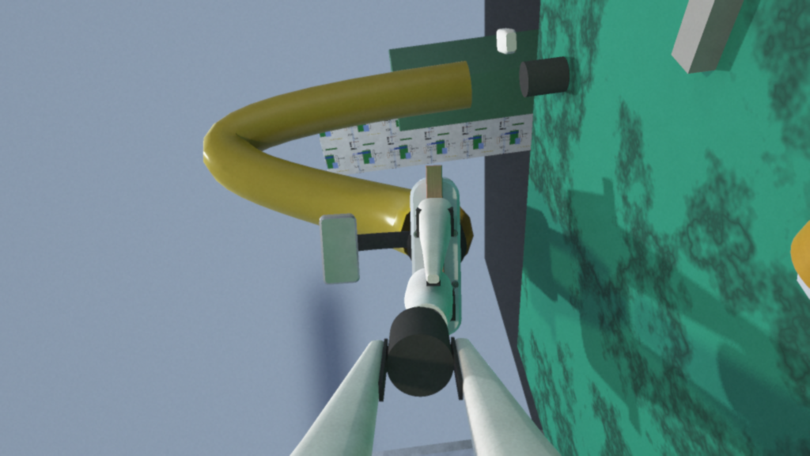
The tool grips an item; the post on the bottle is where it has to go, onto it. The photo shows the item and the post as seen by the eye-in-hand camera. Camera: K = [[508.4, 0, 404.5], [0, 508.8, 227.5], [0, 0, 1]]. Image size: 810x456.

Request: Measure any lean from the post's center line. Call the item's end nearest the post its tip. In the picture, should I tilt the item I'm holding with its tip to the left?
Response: No

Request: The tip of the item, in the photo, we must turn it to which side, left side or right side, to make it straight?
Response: right

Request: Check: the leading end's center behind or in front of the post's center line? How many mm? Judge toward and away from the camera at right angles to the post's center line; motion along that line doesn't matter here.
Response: in front, 2.0 mm

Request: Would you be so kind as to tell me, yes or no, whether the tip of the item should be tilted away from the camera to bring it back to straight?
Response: Yes

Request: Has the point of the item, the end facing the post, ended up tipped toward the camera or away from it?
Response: Toward the camera

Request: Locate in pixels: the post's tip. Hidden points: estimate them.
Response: (426, 324)

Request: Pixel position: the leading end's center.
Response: (419, 334)

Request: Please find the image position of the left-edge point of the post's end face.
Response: (405, 322)

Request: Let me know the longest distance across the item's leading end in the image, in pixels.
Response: 59 px

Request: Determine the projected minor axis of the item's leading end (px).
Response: 55 px

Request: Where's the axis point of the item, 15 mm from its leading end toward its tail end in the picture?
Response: (419, 352)

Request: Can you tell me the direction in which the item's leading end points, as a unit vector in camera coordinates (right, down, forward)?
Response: [0.02, -0.20, 0.98]

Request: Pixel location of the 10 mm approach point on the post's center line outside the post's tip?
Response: (425, 332)

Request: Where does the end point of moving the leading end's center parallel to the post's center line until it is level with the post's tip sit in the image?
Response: (420, 318)

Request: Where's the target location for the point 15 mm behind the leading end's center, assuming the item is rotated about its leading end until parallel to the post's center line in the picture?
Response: (417, 349)

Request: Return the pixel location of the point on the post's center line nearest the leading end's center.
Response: (425, 340)
